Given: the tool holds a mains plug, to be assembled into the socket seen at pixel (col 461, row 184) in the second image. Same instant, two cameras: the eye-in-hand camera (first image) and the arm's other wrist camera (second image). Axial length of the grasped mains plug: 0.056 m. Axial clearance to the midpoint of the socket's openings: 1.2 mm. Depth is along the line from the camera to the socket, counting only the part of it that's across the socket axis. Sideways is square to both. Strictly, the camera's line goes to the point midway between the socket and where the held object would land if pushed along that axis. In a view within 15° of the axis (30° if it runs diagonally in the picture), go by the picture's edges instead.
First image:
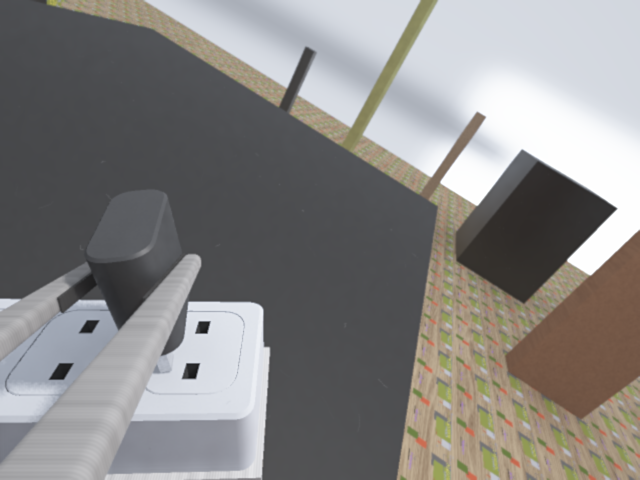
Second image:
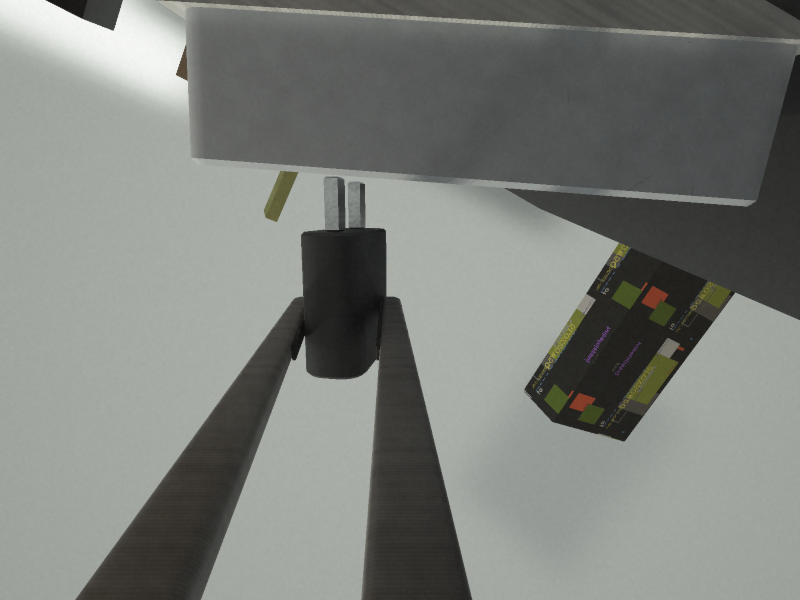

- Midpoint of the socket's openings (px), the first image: (76, 347)
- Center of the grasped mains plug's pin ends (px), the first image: (171, 341)
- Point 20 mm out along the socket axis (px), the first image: (61, 307)
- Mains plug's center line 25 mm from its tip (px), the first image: (155, 294)
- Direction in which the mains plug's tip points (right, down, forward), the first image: [0.00, 0.81, 0.58]
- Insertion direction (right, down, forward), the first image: [-0.07, 0.85, 0.52]
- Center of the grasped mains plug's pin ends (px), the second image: (346, 179)
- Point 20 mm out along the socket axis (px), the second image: (454, 251)
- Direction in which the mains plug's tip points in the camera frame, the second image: [0.00, -0.98, -0.19]
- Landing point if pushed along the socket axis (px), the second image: (346, 175)
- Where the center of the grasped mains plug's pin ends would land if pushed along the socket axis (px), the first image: (171, 343)

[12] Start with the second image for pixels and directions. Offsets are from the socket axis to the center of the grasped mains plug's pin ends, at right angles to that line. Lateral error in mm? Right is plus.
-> -34 mm

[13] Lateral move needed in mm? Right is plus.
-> 34 mm

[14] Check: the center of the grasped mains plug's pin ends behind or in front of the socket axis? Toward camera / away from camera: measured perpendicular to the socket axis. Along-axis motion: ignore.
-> Behind

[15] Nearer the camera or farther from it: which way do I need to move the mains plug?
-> Nearer the camera.

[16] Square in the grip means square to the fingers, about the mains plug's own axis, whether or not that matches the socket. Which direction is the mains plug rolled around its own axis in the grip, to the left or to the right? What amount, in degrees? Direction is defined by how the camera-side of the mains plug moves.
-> 11° left

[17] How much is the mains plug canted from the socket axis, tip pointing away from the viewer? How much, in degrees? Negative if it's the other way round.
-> 4

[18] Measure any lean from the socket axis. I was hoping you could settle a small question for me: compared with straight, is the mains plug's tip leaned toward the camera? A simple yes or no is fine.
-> No

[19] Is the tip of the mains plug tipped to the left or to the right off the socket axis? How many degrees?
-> 4° left

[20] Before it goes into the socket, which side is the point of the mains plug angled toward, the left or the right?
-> It's angled toward the left.

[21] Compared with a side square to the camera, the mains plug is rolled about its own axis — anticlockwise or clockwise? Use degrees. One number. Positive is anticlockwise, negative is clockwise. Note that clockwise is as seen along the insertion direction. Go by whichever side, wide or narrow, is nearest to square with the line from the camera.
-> 17

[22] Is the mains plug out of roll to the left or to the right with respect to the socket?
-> Left
